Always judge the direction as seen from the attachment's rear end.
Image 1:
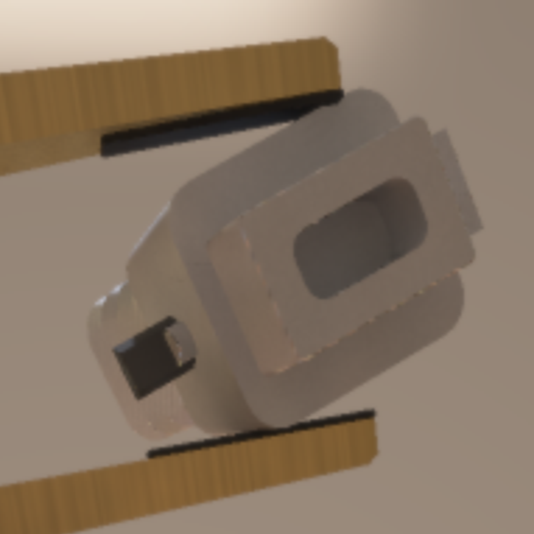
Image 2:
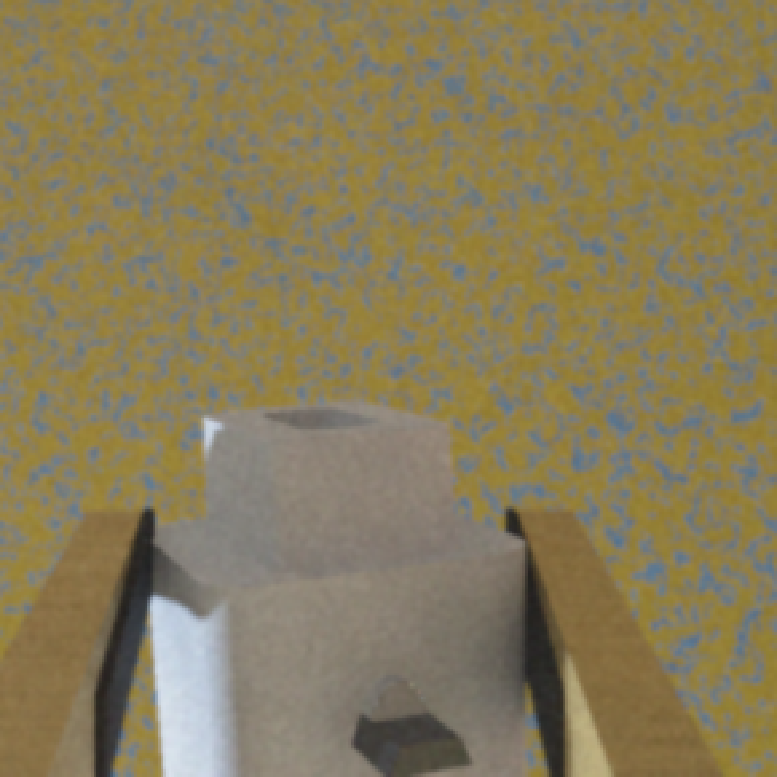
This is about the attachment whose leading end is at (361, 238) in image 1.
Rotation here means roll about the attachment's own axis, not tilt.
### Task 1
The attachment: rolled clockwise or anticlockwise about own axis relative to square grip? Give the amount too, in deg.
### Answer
clockwise, 18.2°
